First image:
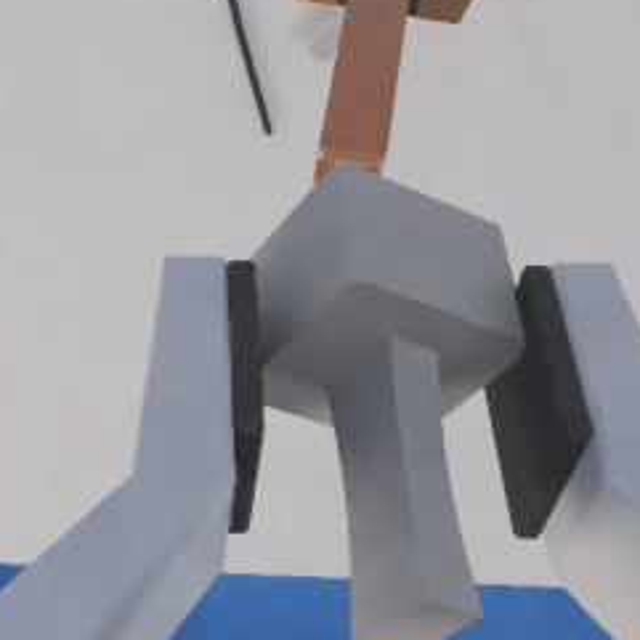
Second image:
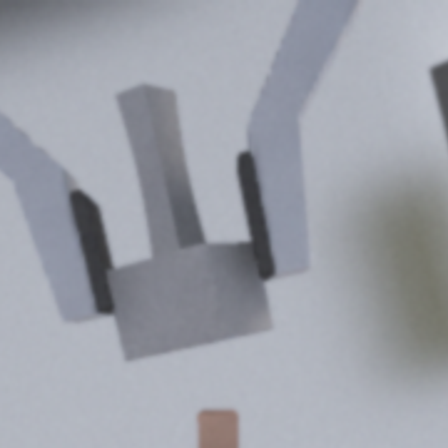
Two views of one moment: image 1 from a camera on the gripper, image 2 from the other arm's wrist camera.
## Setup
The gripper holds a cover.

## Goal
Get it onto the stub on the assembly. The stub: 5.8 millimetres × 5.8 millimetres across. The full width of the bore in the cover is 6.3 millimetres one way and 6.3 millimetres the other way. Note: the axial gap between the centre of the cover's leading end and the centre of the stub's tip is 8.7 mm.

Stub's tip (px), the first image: (347, 179)
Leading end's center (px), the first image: (364, 252)
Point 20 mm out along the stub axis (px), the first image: (315, 365)
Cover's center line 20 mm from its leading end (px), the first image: (392, 462)
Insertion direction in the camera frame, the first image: [0.22, -0.77, 0.60]
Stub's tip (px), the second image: (218, 409)
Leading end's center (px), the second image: (200, 345)
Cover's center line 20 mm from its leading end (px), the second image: (167, 194)
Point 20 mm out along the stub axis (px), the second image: (217, 261)
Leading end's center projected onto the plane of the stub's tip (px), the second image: (201, 409)
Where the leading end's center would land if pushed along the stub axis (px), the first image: (375, 175)
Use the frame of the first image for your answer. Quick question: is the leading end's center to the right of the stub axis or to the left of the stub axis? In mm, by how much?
2.4 mm right
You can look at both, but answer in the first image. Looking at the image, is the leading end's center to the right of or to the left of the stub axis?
Right
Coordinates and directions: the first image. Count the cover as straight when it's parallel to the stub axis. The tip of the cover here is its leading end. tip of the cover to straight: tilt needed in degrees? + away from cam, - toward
-2°
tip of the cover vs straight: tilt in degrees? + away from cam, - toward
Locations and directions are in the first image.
+2°
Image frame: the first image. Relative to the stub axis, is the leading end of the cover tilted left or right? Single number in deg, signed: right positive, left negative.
-12
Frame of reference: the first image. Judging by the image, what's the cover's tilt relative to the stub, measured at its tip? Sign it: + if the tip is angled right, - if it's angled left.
-12°
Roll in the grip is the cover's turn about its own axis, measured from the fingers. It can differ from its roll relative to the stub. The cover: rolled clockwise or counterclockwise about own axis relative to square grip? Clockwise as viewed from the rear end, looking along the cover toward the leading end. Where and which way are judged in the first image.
Clockwise
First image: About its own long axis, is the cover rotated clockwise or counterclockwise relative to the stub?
Clockwise
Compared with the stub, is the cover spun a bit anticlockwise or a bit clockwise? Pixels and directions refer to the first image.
clockwise
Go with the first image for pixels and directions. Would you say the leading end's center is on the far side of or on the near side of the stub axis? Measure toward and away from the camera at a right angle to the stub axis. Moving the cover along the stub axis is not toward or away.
Near side
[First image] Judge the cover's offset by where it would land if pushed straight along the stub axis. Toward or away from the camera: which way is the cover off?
Toward the camera
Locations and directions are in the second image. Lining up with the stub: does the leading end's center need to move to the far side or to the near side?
Far side
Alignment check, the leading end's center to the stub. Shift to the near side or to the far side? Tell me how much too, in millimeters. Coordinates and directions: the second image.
1.0 mm to the far side
